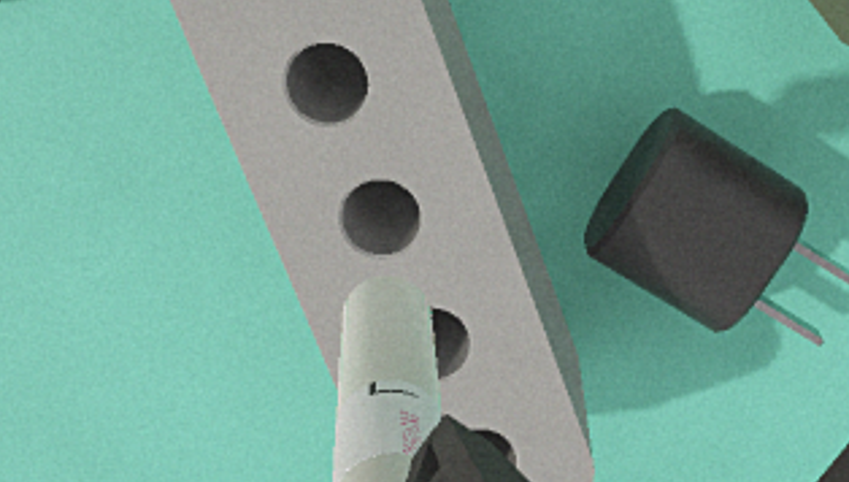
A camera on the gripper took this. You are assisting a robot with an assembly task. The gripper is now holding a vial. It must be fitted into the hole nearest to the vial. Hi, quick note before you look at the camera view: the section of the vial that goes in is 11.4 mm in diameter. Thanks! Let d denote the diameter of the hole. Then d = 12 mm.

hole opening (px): (381, 218)
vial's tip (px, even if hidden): (386, 315)
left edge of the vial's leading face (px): (347, 306)
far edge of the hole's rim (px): (372, 254)
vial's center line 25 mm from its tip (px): (388, 386)
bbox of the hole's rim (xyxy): [341, 180, 420, 256]
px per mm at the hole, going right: 6.7
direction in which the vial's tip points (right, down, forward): [-0.16, -0.33, 0.93]
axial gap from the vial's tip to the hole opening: 38.6 mm
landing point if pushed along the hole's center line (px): (404, 233)
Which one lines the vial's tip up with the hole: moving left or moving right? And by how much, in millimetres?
3.9 mm left
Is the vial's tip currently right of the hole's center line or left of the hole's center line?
right
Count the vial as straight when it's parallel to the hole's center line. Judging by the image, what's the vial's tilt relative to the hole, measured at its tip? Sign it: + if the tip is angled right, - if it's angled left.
-4°
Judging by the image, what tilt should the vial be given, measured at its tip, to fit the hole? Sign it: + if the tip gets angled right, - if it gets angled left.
4°
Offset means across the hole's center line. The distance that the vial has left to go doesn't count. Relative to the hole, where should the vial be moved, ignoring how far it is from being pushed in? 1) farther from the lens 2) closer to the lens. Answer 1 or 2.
2
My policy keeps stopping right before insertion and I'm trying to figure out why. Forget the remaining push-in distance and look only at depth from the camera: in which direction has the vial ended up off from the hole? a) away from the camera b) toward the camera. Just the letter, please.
a
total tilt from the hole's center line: 4 degrees
